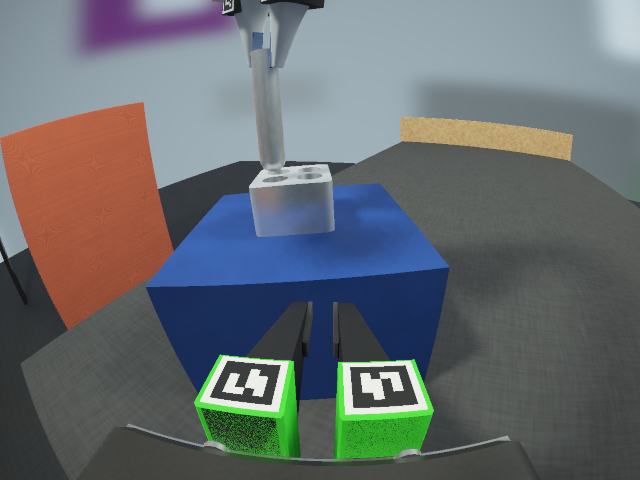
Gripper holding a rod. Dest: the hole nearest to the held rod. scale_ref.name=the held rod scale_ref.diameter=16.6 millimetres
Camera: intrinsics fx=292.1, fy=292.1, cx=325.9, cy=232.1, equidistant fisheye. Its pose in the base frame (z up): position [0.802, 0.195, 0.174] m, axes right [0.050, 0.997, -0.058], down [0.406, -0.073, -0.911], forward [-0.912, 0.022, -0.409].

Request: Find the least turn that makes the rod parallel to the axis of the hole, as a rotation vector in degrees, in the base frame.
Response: [0, 0, 0]

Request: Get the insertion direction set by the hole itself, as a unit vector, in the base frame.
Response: [0.00, 0.00, -1.00]

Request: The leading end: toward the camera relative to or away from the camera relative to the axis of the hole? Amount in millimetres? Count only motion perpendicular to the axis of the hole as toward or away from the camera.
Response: Hard to tell from this view: somewhere between 6.0 mm toward and 7.0 mm away. A closer look or another angle would help.

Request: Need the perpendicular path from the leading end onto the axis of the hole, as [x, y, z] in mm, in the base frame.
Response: [0.0, 0.0, 0.0]

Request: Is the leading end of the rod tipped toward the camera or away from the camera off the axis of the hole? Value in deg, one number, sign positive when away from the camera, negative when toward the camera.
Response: 0
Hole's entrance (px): (274, 179)
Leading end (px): (274, 171)
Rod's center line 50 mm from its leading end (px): (266, 94)
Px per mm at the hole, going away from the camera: 0.3
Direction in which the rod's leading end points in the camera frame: [0.05, 0.91, 0.41]
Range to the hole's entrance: 19.3 cm
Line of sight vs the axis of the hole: 77 degrees
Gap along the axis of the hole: 5.3 mm
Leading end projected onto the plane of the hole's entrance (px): (274, 179)
